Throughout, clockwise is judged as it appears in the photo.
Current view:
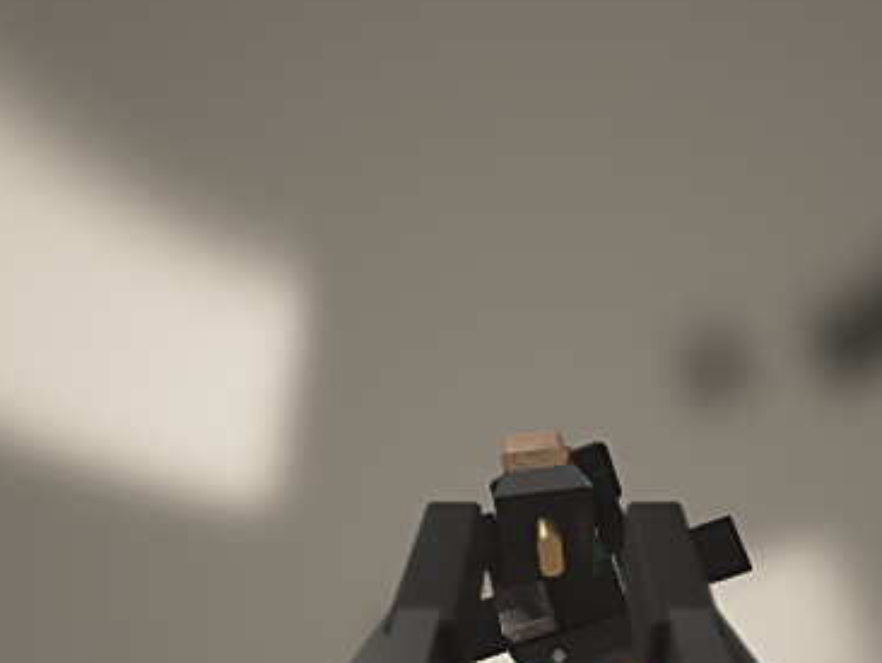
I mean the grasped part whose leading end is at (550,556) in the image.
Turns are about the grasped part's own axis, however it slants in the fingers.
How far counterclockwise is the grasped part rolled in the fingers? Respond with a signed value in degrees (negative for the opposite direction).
-14
